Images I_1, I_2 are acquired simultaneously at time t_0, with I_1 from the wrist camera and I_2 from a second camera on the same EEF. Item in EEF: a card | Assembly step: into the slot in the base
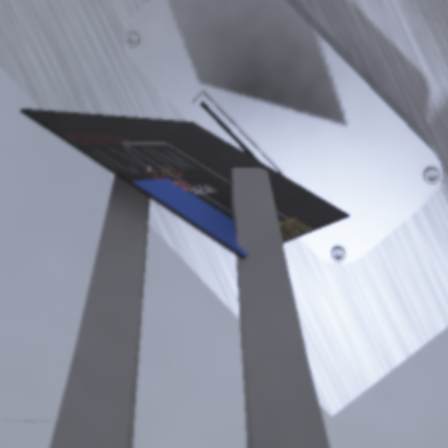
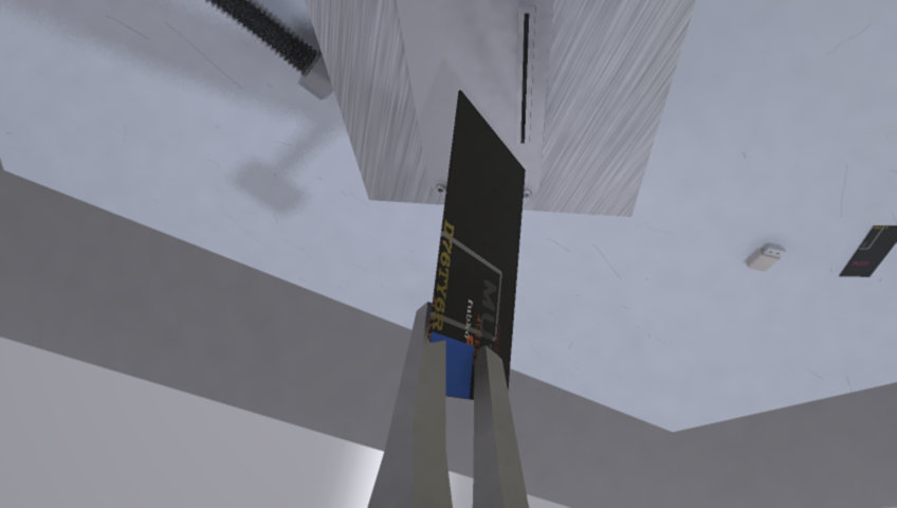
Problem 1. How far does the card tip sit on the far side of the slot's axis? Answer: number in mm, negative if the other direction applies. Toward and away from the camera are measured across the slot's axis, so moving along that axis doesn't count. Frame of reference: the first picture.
-7.0
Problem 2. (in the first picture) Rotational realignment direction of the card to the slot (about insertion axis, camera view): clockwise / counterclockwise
clockwise
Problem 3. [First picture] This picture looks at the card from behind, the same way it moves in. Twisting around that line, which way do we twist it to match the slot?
Clockwise.
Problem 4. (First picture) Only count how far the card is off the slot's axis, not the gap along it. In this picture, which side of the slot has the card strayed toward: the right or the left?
It has strayed toward the right.
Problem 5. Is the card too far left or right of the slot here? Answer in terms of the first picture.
right
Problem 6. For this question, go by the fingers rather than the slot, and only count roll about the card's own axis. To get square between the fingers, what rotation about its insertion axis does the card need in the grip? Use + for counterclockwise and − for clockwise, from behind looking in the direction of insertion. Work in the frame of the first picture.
29°
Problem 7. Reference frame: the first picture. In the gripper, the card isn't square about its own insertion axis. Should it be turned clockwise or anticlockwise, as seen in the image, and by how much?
anticlockwise, 29°
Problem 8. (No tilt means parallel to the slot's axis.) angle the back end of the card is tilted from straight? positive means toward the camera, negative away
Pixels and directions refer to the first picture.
+8°
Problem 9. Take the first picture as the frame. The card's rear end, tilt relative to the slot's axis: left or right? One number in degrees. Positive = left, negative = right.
17
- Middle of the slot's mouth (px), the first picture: [259, 163]
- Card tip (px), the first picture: [267, 167]
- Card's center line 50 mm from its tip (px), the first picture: [199, 172]
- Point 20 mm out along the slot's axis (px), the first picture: [253, 181]
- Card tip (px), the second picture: [496, 134]
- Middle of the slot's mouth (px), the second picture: [524, 86]
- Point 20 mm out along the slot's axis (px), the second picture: [519, 123]
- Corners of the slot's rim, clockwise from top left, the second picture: [524, 15], [529, 15], [524, 142], [520, 142]
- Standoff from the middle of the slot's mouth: 25.1 mm
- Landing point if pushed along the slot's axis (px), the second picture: [503, 87]
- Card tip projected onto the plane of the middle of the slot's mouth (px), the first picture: [274, 146]
